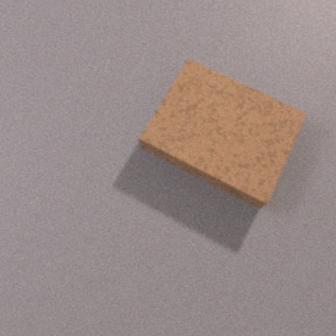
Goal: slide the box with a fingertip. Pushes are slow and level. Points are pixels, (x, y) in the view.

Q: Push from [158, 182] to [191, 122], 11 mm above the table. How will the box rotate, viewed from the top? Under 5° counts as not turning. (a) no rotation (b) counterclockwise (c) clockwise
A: c
